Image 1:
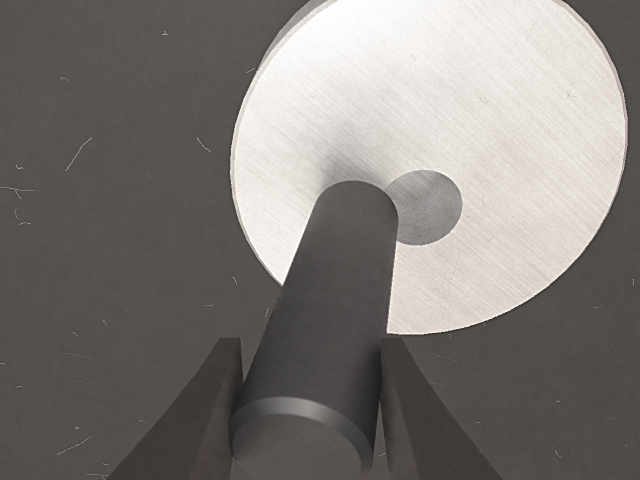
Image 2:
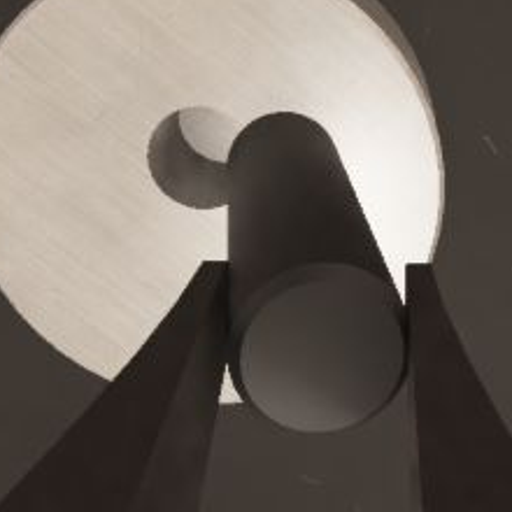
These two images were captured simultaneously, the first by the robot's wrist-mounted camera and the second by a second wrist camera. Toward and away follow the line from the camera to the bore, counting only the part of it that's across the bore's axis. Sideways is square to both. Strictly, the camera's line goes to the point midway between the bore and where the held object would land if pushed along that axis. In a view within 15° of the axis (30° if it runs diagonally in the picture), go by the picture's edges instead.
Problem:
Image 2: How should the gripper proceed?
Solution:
Swing the held round peg's rear end 8 degrees to the left and 6 degrees away from the viewer, pivoting on its leading end. Move the held round peg 20.3 mm to the left and 10.1 mm away from the viewer. Then slide it straight in.
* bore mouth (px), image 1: (419, 209)
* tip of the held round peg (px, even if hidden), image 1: (355, 216)
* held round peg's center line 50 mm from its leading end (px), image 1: (332, 309)
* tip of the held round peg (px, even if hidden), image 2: (282, 163)
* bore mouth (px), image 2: (201, 158)
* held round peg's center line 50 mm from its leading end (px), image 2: (298, 239)
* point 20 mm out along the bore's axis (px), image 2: (184, 186)
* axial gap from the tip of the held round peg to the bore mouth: 4.9 mm
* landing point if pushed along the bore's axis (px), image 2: (284, 157)
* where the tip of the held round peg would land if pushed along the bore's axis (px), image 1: (354, 210)
